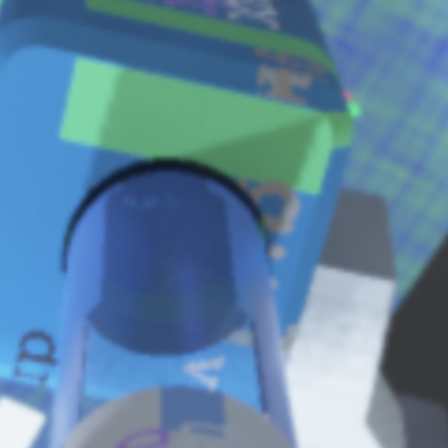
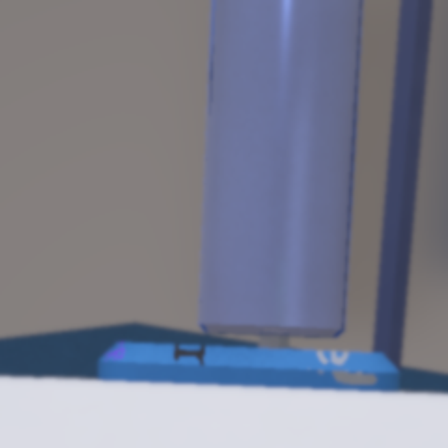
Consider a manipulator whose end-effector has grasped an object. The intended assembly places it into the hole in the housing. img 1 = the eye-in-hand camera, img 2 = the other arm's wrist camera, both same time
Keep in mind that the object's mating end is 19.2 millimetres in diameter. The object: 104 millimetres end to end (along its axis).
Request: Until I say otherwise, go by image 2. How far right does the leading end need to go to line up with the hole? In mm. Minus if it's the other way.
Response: 0.0
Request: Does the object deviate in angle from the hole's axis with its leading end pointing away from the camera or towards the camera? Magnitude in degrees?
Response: 0 deg
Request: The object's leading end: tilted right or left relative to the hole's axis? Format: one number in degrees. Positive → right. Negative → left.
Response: 0
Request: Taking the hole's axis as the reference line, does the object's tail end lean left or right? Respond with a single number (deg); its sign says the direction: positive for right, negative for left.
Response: 0
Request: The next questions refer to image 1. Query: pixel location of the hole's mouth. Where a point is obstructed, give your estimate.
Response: (166, 259)
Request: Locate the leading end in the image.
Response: (166, 265)
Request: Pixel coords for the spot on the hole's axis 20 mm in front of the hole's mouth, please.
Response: (169, 336)
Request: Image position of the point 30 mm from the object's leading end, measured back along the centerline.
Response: (171, 389)
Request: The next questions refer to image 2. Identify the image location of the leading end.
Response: (271, 335)
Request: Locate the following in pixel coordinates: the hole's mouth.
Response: (270, 348)
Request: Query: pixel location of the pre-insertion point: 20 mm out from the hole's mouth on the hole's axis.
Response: (277, 193)
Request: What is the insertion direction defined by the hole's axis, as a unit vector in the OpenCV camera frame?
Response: [-0.04, 0.99, 0.10]
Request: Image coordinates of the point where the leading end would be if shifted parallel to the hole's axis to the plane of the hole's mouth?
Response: (270, 348)
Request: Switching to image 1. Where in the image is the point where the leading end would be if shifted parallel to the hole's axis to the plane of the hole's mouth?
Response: (166, 259)
